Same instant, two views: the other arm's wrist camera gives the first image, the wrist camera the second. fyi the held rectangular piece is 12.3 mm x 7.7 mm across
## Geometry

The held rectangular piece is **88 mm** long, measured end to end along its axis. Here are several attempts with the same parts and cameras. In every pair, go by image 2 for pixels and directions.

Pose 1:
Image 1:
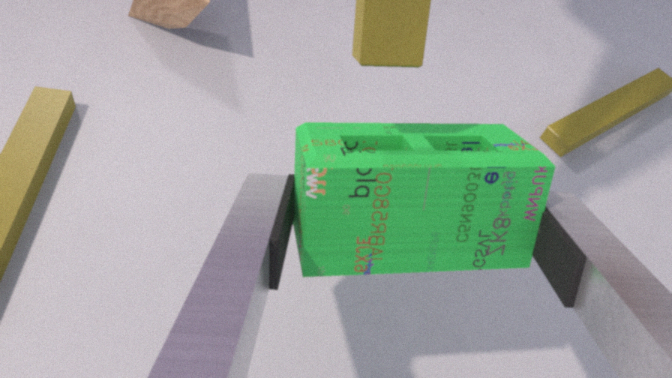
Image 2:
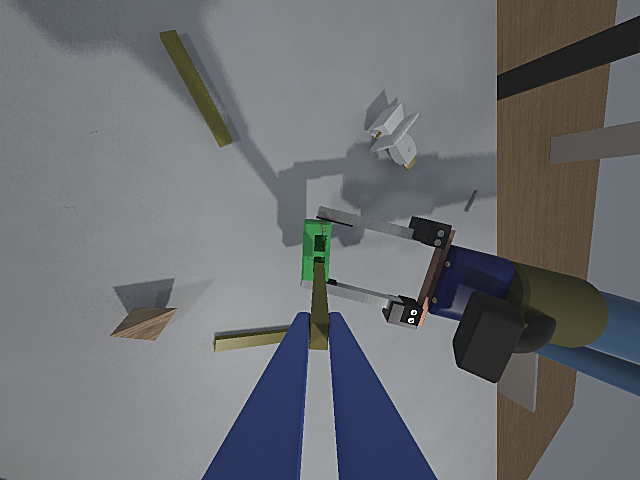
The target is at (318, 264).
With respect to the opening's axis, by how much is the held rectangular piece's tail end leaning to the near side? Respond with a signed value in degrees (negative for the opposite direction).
0

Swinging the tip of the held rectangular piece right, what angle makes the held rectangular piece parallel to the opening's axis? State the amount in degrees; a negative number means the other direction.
0

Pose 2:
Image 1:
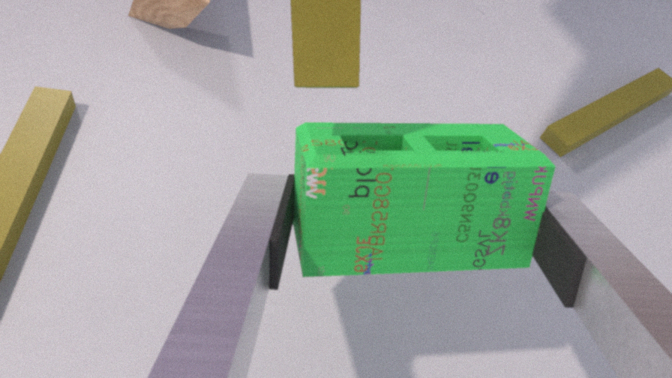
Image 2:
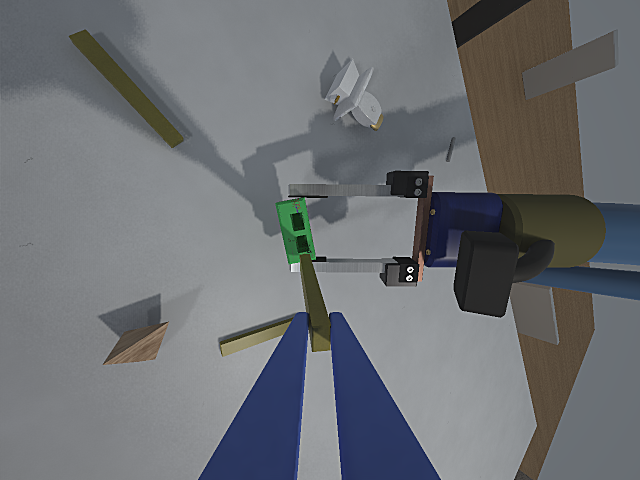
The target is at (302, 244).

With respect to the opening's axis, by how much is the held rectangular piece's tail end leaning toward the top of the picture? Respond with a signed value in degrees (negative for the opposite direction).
-4

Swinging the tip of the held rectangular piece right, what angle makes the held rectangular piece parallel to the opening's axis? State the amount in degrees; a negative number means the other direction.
5
